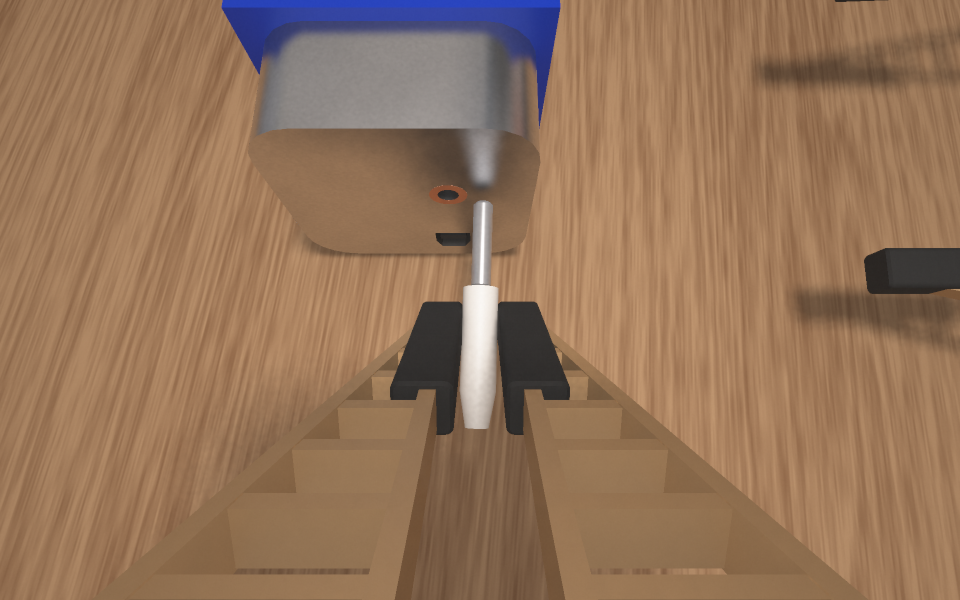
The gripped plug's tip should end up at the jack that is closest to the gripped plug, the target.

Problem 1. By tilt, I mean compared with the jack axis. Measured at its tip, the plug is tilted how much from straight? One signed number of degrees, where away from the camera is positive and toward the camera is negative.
-8.6°

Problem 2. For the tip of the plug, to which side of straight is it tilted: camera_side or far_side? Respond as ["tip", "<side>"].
["tip", "camera_side"]

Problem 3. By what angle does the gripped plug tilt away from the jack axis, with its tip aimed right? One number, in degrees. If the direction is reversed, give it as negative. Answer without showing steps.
1.4

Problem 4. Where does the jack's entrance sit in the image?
(448, 194)

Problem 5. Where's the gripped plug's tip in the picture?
(483, 202)

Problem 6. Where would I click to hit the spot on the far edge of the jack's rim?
(448, 200)

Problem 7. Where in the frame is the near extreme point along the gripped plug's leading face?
(483, 200)

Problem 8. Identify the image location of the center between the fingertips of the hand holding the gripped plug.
(479, 319)

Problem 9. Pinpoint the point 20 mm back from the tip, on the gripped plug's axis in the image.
(480, 298)

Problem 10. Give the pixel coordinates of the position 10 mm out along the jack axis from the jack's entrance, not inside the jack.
(447, 239)

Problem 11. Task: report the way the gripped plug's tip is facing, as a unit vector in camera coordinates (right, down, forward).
[0.03, -0.99, 0.15]

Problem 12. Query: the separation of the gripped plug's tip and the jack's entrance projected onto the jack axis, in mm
1.9

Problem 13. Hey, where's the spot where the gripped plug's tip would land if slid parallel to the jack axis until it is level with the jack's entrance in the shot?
(483, 194)

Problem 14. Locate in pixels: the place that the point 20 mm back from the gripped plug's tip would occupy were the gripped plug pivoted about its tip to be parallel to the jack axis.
(483, 294)

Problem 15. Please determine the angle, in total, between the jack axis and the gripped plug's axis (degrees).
8.7
